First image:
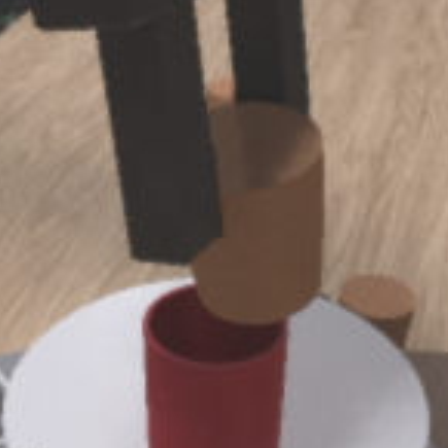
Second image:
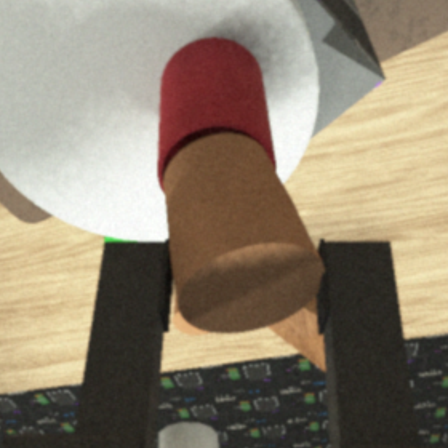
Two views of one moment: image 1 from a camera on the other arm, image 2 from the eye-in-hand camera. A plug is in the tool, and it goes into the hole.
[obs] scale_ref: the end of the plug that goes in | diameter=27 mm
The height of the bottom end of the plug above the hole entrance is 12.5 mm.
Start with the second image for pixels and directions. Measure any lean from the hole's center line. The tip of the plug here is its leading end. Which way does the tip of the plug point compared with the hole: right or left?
Left

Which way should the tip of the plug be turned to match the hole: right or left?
Right

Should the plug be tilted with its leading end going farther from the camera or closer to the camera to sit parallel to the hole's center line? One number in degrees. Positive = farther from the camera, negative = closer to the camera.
5

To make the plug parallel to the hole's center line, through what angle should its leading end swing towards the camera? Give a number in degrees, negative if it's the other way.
-5

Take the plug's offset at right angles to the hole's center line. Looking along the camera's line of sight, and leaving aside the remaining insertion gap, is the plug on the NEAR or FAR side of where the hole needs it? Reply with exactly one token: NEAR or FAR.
NEAR

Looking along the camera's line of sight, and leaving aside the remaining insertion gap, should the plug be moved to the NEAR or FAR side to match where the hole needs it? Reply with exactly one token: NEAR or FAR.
FAR
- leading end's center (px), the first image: [259, 281]
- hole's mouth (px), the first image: [215, 322]
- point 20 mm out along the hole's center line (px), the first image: [216, 238]
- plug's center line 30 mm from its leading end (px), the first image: [241, 154]
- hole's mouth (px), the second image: [216, 174]
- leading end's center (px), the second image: [216, 178]
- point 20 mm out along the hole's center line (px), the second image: [220, 231]
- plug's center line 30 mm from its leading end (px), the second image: [249, 285]
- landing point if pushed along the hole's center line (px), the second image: [214, 143]
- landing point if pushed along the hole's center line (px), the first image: [257, 333]

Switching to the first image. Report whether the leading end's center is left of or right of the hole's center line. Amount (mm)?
right, 8.4 mm
